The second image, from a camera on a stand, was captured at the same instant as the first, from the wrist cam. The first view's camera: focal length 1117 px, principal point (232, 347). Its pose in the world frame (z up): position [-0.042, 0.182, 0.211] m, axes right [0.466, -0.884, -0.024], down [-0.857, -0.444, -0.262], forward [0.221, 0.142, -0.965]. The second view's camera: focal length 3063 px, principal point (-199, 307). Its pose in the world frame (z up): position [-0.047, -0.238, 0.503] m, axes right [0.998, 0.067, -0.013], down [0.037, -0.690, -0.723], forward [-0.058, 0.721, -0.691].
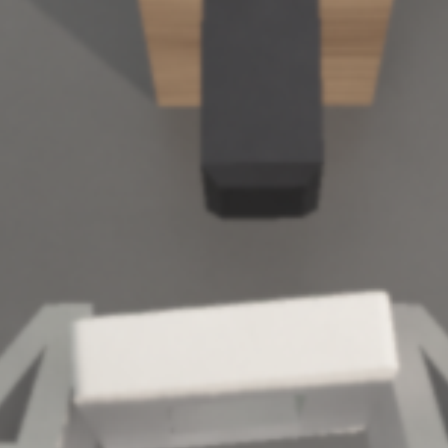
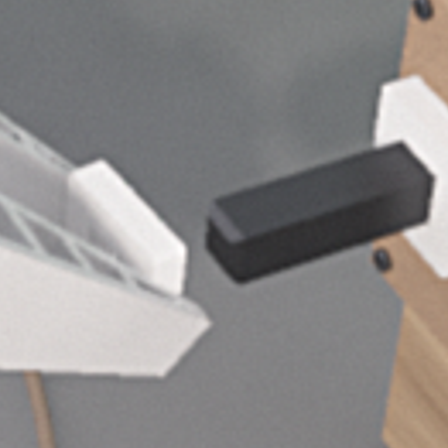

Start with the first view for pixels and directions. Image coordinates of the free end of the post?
(261, 203)
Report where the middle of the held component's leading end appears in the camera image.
(229, 347)
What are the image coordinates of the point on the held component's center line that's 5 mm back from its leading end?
(234, 394)
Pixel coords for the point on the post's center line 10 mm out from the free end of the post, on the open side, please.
(262, 293)
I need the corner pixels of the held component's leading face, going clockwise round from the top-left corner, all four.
(66, 318), (389, 288), (355, 369), (103, 393)
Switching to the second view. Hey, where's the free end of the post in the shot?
(217, 245)
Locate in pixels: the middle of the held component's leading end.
(137, 257)
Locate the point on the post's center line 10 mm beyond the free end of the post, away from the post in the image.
(171, 260)
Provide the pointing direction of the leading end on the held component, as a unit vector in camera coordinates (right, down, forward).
[0.87, -0.34, 0.35]
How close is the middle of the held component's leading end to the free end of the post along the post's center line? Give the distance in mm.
15.7 mm
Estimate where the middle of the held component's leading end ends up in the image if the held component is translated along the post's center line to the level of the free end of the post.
(208, 234)
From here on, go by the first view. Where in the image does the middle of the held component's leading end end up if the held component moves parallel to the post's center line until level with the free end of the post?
(229, 203)
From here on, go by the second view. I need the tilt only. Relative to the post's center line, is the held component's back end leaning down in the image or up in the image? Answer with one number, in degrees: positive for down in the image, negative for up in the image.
4
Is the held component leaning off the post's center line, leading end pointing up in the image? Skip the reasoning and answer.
yes
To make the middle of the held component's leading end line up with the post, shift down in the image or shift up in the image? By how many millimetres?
down, 2.5 mm
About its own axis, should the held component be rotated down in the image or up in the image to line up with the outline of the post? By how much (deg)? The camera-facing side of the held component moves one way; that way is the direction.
up, 1 deg
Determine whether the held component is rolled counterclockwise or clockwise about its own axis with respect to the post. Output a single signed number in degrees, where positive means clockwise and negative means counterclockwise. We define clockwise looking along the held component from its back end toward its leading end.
1
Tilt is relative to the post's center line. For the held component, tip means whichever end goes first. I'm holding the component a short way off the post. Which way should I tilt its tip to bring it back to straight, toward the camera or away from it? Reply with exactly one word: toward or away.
toward
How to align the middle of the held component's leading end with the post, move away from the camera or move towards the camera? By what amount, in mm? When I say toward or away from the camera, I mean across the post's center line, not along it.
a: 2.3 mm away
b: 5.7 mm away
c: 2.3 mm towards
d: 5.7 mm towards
c
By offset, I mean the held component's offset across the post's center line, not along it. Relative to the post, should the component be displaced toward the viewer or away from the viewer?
Toward the viewer
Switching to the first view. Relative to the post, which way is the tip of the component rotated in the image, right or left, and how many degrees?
Left, 6 degrees
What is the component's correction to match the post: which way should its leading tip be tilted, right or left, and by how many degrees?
Right, 6 degrees
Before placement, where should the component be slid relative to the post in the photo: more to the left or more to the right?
It should be slid more to the right.
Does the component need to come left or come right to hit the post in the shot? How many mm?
Right, 3.4 mm
